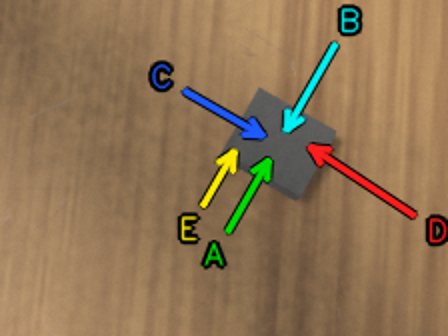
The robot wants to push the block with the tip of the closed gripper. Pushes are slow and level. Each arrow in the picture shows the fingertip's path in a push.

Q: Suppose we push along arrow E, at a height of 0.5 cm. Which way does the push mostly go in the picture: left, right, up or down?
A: up

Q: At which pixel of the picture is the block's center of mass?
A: (277, 144)

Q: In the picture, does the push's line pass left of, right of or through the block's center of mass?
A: Left of it

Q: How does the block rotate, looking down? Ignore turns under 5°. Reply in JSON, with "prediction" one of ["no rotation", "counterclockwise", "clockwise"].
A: {"prediction": "clockwise"}
